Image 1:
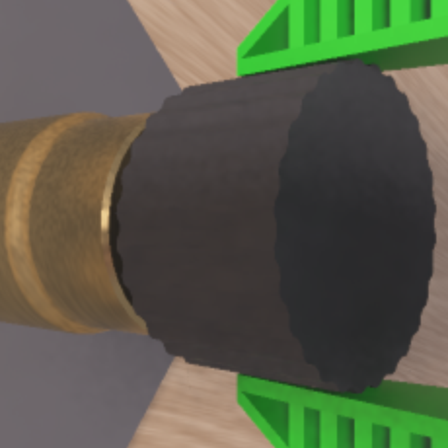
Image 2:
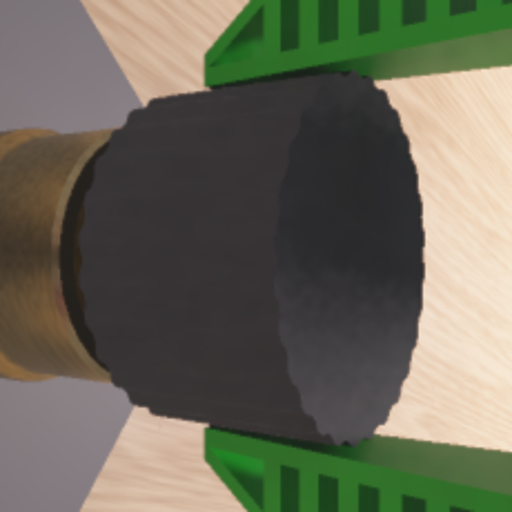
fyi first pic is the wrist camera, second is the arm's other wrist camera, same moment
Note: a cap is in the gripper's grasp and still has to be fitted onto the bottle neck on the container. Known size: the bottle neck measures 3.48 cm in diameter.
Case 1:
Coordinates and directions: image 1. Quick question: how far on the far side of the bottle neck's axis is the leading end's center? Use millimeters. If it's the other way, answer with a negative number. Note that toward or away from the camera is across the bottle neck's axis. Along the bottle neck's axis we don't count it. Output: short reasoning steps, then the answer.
Image 1: leading end at (218, 224), bottle neck at (186, 224)
Image 2: leading end at (183, 256), bottle neck at (147, 255)
Let g be the gap along the axis, d the offset away from image 1's camera, and s the offset downward in image 1
s ≈ 0.0 mm
In image 1 it looks 4.7 mm out along the axis: 0.78 g + 0.63 d = 4.7
In image 2 it looks 4.7 mm out along the axis: 0.78 g - 0.63 d = 4.7
Solving: g = 6.0 mm, d = 0.0 mm
Answer: 0.0
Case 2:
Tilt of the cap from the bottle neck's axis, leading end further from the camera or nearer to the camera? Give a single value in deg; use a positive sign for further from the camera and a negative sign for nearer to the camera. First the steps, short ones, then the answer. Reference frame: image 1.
If it were straight, the cap would be seen about 53° from end-on
It's seen about 51° from end-on
Its tail end leans 53 - 51 = 2° nearer to the camera, so its leading end points further from the camera
Answer: 2
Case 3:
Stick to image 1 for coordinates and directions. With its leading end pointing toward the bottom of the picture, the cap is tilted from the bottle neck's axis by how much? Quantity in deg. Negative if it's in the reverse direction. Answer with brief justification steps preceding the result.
Leading end at (218, 224)
20 mm back along its center line: (340, 225)
If it were straight, that would be at (343, 225)
The difference has a component of 0.1 px toward the top of the picture
At about 7.79 px/mm, that's 0.1 / 7.79 = 0.0 mm
Its tail end leans asin(0.0 / 20) = 0° that way
Answer: 0
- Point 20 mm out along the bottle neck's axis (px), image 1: (301, 225)
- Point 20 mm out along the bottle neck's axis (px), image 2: (279, 257)
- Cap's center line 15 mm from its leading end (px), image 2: (289, 257)
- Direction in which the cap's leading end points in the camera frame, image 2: [-0.77, 0.00, 0.63]
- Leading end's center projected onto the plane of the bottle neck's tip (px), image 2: (147, 255)
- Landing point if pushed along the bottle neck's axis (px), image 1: (186, 224)
